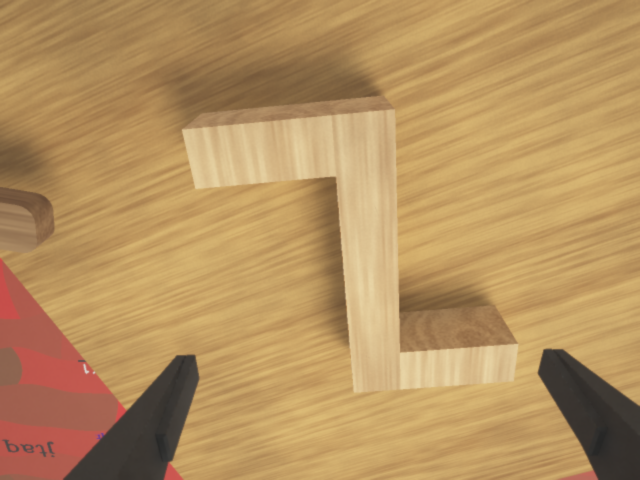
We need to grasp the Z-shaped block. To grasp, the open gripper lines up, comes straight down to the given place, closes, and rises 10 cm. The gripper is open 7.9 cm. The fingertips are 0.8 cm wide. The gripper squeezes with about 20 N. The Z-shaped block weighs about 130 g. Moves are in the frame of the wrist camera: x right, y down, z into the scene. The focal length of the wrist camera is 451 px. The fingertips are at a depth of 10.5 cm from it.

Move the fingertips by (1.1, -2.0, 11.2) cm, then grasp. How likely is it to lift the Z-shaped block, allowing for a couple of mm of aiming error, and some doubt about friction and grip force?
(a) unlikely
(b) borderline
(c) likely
c
